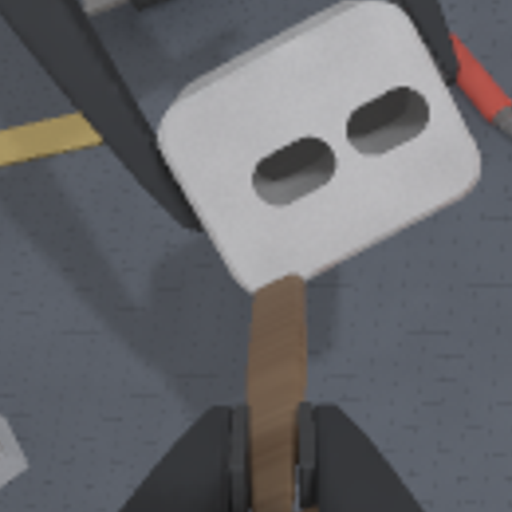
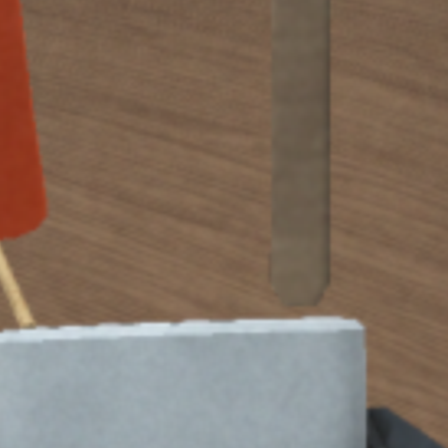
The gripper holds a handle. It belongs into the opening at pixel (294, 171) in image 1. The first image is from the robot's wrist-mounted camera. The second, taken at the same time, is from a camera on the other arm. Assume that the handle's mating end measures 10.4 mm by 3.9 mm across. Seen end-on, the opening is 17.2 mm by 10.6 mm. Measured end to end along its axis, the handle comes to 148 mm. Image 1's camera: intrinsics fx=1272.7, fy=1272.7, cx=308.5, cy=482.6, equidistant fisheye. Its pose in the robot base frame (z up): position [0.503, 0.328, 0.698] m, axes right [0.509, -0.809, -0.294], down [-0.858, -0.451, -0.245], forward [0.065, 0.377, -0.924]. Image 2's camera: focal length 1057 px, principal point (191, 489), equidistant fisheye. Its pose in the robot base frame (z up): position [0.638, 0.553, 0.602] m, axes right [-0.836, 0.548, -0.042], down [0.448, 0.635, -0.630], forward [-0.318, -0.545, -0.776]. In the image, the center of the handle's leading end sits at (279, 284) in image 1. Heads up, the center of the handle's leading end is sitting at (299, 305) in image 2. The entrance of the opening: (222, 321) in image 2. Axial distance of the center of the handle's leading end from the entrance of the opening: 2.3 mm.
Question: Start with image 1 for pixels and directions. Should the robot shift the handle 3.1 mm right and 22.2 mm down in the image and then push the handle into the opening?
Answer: Not yet. That move goes the wrong way. Roll the handle 3.4 deg counterclockwise, as seen from its back end. Move the handle 3.1 mm right and 22.2 mm up in the image. Then slide it straight in.
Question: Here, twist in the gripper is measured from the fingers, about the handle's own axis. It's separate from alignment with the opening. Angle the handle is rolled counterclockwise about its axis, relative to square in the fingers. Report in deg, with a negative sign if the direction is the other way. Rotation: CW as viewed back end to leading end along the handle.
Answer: 23.8
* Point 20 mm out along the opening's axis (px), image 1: (297, 187)
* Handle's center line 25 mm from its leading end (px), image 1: (278, 320)
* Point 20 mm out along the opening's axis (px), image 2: (218, 195)
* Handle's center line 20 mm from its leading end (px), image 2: (300, 191)
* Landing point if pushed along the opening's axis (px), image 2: (300, 318)
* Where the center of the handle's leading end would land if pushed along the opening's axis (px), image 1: (278, 281)
